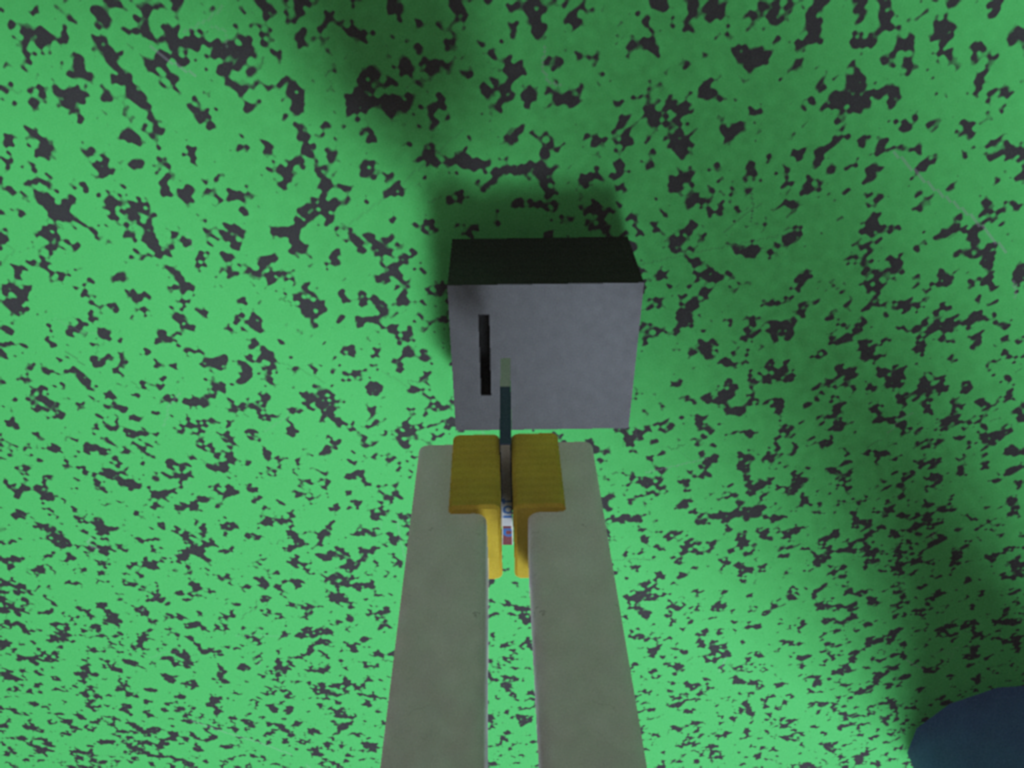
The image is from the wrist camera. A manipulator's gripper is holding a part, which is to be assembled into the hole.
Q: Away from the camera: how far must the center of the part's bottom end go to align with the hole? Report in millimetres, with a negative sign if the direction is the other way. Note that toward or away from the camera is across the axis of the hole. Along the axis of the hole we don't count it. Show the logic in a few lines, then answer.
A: Leading end at (506, 405), hole at (484, 356)
Gap along the axis ≈ 30.2 mm
Pushed straight in, it lands at (504, 335)
Its miss has a component of 21.2 px towards the camera
Scale that way ≈ 3.32 px/mm
Offset = 21.2 / 3.32 = 6.4 mm
=> 6.4
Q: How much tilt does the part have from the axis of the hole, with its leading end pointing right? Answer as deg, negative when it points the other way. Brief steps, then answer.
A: Leading end at (506, 405)
30 mm back along its center line: (506, 490)
If it were straight, that would be at (508, 498)
The difference has a component of 2.4 px left
At about 5.3 px/mm, that's 2.4 / 5.3 = 0.5 mm
Its rear end leans asin(0.5 / 30) = 1° that way, so its leading end points right
=> 1
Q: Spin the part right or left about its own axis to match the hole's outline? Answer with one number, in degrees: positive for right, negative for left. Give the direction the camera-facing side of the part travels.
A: 1
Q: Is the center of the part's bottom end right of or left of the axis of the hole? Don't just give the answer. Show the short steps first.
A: Leading end at (506, 405), hole at (484, 356)
Gap along the axis ≈ 30.2 mm
Pushed straight in, it lands at (504, 335)
Its miss has a component of 19.7 px right
Scale that way ≈ 3.9 px/mm
Offset = 19.7 / 3.9 = 5.1 mm
=> right
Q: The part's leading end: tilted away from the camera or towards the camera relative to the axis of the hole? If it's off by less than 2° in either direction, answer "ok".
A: away
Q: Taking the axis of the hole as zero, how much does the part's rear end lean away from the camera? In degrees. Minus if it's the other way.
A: -4
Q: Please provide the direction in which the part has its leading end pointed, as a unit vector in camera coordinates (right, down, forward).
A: [0.00, -0.51, 0.86]
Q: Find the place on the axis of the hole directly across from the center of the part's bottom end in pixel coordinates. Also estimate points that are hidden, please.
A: (484, 428)
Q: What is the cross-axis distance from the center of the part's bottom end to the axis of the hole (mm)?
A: 8.1 mm
